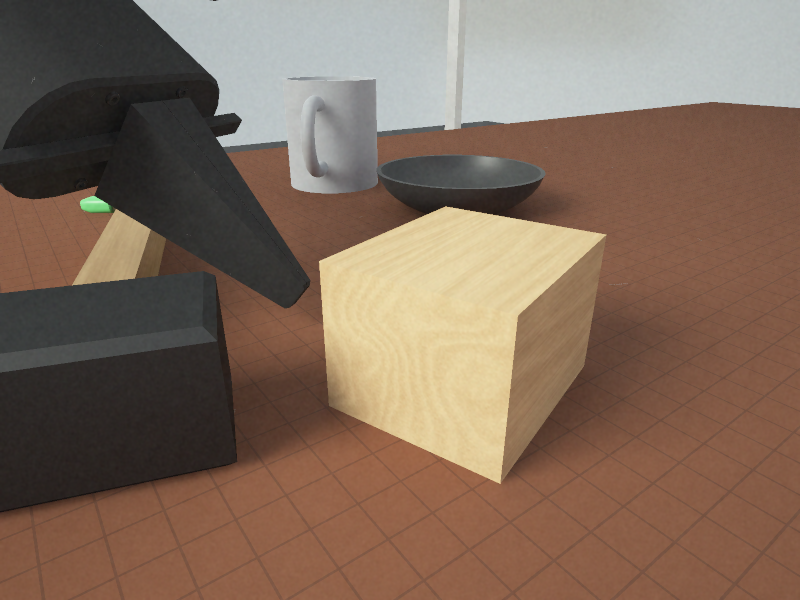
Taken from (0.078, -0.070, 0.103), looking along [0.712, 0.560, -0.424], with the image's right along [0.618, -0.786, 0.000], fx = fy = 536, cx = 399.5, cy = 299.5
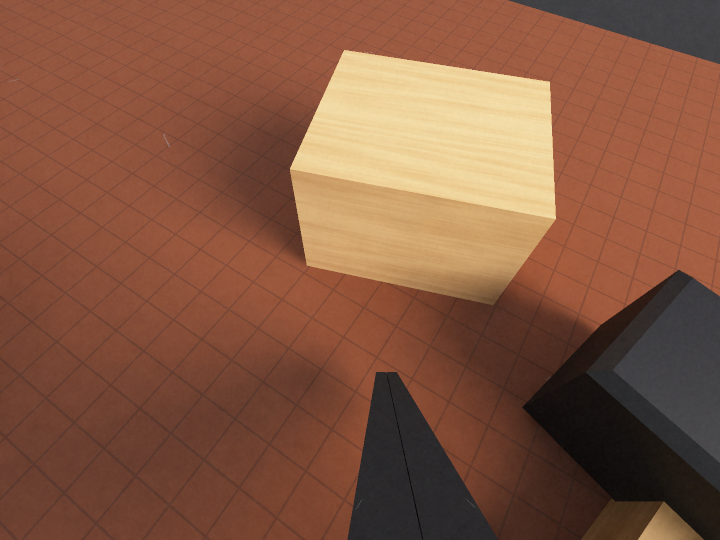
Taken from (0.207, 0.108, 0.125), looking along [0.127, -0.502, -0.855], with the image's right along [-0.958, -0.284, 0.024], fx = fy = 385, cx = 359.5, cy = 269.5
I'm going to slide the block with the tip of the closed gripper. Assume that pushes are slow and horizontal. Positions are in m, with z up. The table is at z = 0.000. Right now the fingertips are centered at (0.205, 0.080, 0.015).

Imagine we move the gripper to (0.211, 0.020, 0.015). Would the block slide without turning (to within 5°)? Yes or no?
Yes

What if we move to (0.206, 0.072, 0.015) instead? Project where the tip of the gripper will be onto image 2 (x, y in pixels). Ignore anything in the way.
(390, 363)
